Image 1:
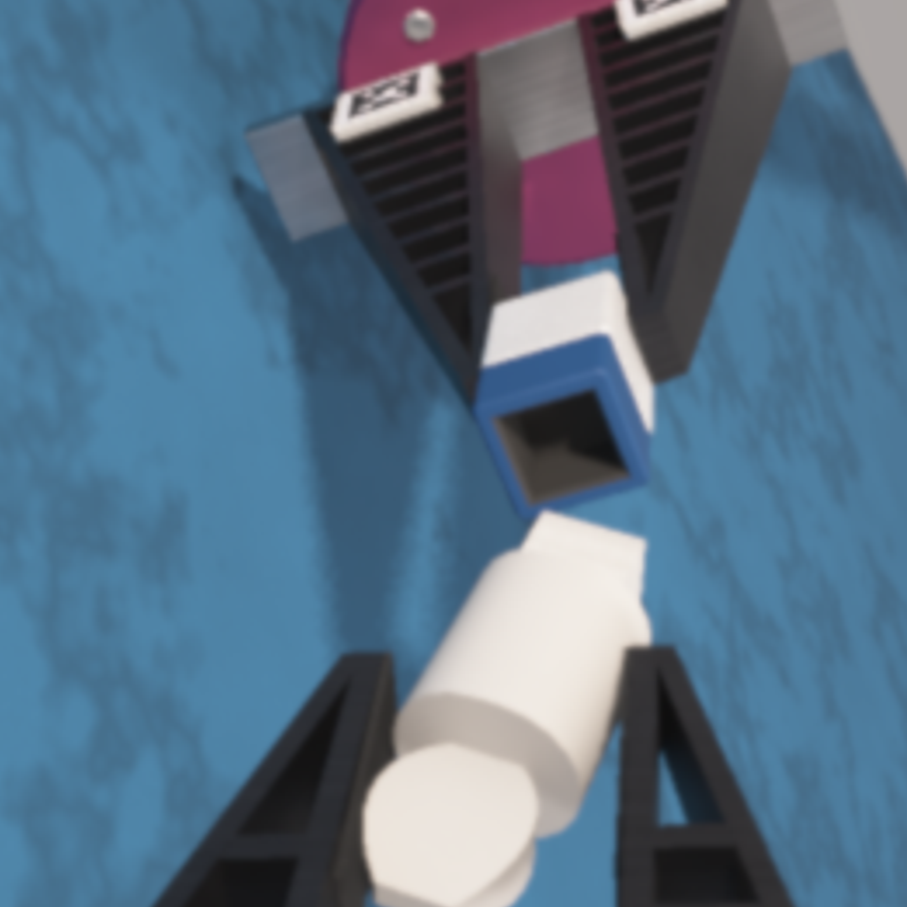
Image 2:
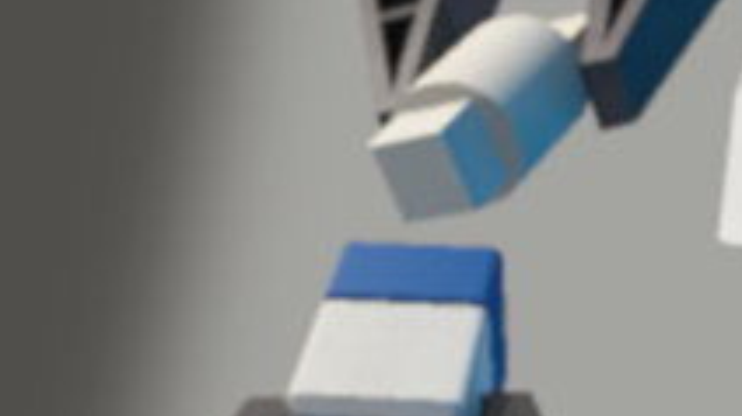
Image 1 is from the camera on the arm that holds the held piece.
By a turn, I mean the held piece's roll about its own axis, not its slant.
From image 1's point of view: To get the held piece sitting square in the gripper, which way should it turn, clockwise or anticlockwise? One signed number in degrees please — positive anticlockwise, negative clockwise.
6
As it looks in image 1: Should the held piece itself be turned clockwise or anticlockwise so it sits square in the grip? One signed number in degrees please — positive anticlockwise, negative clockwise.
6
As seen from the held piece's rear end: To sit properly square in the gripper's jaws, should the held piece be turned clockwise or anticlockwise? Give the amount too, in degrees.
6° anticlockwise
